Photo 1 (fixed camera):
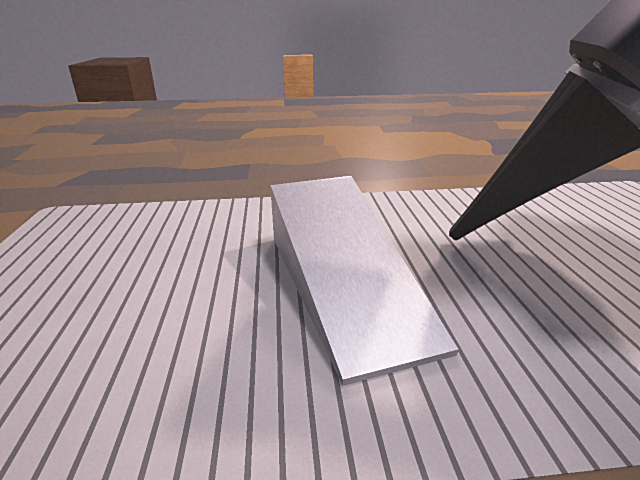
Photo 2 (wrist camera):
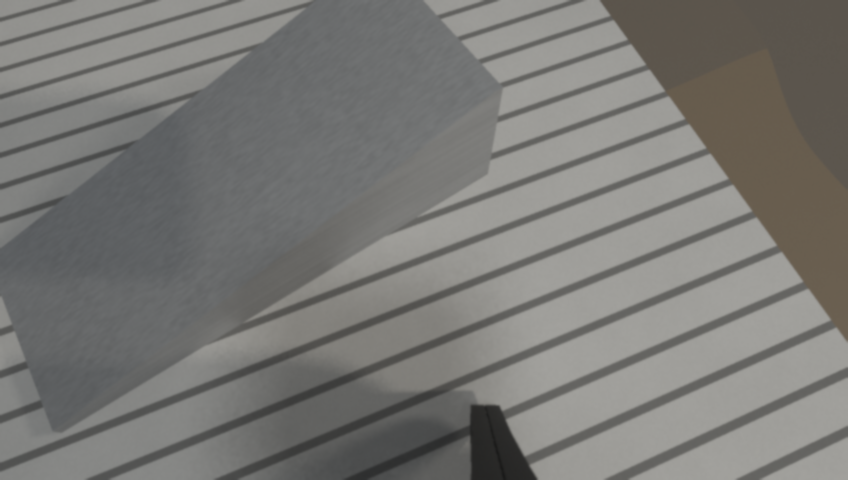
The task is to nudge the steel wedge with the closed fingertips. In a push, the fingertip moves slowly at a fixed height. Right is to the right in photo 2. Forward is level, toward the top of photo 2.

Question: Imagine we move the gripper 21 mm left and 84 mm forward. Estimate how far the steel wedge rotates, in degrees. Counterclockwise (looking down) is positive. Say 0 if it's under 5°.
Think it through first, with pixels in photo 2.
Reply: The push goes from [484, 414] to [385, 71].
In photo 2, it goes mostly up.
The center of mass is at [294, 162]. Projected to the push's height, it's at [300, 175].
The push's line passes right of the center of mass.
Pushing up, right of the center of mass, turns it counterclockwise.
Answer: 36

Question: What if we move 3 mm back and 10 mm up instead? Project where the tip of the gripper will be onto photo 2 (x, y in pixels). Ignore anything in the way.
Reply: [489, 424]

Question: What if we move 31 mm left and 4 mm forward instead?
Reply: [327, 391]
